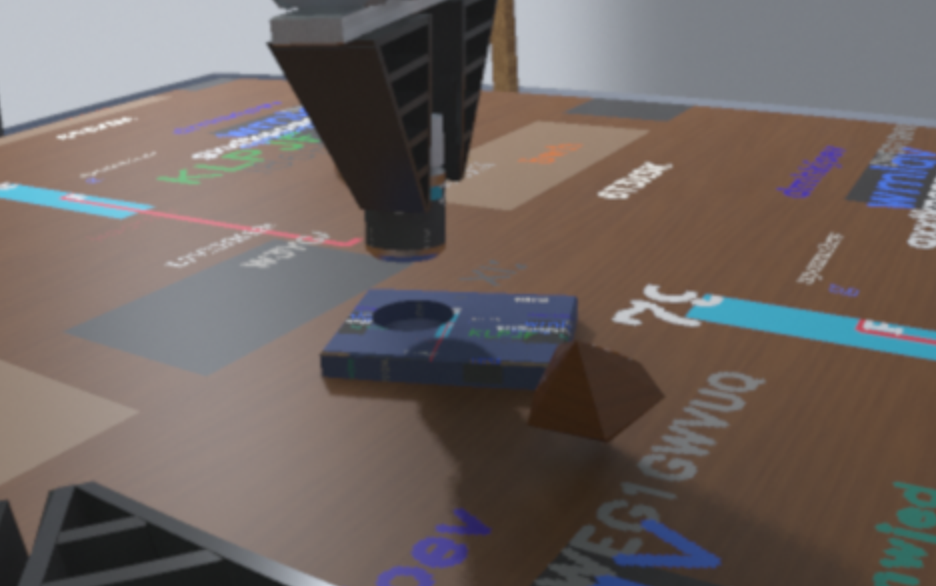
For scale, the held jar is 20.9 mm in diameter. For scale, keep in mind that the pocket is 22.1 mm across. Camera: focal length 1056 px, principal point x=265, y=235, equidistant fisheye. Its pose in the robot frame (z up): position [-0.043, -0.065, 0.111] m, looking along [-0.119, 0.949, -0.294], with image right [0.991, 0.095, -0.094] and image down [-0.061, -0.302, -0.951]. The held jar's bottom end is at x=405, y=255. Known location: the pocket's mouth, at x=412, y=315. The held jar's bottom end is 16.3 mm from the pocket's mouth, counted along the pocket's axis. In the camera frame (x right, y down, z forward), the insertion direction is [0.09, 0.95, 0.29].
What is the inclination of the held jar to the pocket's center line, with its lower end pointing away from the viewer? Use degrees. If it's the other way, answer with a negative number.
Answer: -6
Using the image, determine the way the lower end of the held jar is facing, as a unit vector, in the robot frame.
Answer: [-0.04, -0.10, -0.99]
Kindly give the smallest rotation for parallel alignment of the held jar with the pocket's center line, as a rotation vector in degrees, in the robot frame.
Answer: [6, -2, 0]
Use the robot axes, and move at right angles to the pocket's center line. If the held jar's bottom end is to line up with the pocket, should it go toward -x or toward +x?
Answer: +x
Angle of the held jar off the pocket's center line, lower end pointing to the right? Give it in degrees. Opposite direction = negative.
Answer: -2
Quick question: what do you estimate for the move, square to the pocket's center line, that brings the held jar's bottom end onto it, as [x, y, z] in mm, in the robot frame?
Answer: [1.0, -1.0, 0.0]
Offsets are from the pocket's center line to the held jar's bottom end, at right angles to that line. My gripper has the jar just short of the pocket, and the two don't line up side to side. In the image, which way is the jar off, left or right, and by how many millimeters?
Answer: Left, 1.0 mm
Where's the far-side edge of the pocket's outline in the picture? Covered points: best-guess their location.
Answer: x=411, y=299
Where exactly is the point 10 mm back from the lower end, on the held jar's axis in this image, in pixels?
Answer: x=405, y=216
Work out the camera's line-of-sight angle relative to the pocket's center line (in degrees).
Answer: 68°
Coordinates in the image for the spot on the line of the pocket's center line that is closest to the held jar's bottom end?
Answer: x=409, y=256
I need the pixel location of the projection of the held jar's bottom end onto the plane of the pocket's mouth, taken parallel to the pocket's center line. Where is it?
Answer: x=409, y=313
